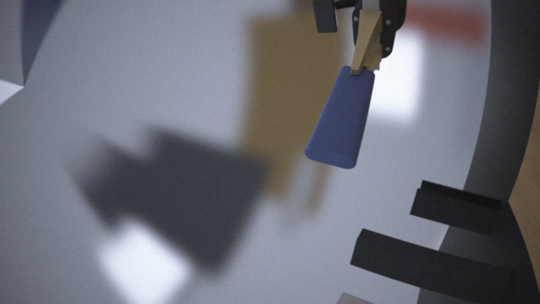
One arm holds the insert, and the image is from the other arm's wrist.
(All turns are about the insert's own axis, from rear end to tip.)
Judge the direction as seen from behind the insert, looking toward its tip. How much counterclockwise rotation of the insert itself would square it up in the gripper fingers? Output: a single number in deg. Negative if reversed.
-6
